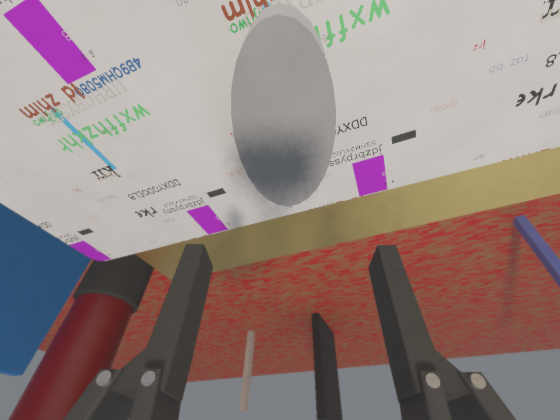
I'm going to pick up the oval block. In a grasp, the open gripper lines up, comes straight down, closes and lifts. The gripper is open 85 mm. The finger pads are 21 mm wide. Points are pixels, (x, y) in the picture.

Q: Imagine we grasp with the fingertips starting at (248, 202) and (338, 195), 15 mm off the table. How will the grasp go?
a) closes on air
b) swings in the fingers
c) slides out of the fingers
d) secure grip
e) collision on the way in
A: c
